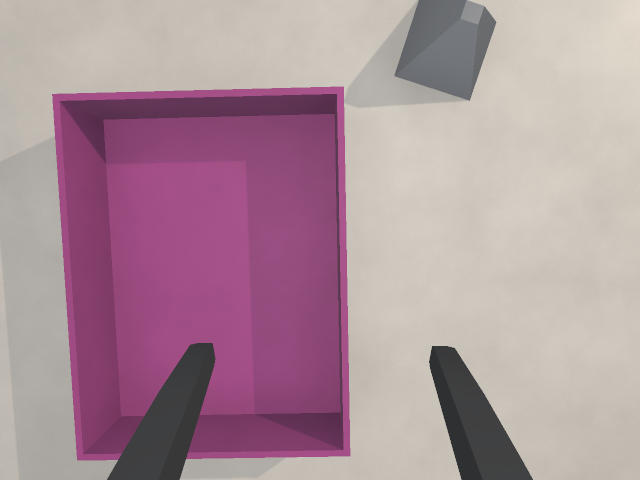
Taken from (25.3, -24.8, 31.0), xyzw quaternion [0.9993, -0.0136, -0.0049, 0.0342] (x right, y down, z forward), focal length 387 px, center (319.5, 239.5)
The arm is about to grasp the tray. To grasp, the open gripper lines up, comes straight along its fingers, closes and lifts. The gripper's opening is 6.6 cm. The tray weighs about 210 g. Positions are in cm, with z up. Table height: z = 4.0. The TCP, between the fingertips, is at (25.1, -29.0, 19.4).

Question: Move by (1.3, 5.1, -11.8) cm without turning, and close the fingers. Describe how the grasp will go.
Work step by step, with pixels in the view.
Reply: Open fingertips: (286, 198) and (396, 199)
Their height above the table: 3.6 cm
Way in: clear.
The fingers overlap it by 1.1 cm from their tips.
Width at the pads: 0.4 cm
Once gripped, the pads press on it head-on.
Weight: about 210 g
Center of mass: (220, 271)
The pads can hold that.
Answer: It's held firmly, and lifts cleanly.

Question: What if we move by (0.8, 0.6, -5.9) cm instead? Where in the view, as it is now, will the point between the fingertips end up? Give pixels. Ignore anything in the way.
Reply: (340, 292)

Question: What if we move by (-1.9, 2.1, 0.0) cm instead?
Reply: (257, 286)

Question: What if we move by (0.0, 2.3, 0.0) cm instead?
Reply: (319, 276)
